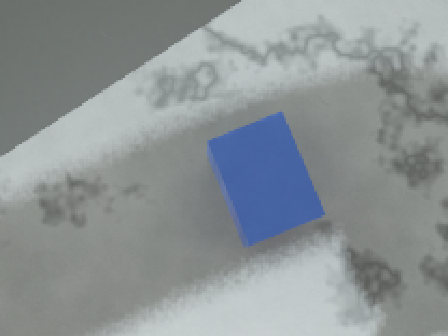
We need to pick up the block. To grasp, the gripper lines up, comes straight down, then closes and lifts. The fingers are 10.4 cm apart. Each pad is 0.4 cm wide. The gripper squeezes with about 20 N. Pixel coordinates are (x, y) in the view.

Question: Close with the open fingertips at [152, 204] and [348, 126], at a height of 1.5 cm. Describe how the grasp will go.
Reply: It's held firmly, and lifts cleanly.
